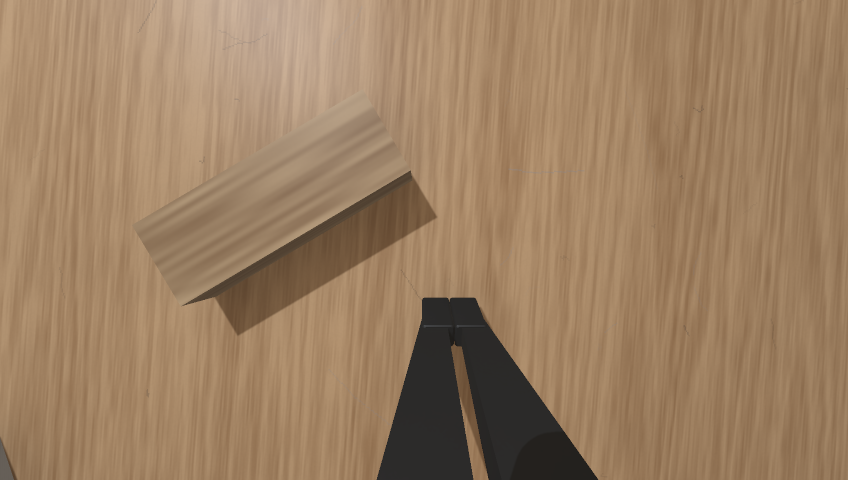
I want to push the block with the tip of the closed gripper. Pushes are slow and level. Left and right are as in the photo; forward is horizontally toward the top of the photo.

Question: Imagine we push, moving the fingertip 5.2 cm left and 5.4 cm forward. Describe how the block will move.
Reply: It slides, and turns counterclockwise by about 40° (seen from above).

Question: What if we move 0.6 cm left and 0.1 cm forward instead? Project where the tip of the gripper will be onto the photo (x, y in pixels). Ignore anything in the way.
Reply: (432, 304)

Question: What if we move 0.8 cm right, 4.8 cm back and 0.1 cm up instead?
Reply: (471, 441)

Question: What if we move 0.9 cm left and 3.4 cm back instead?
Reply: (424, 399)
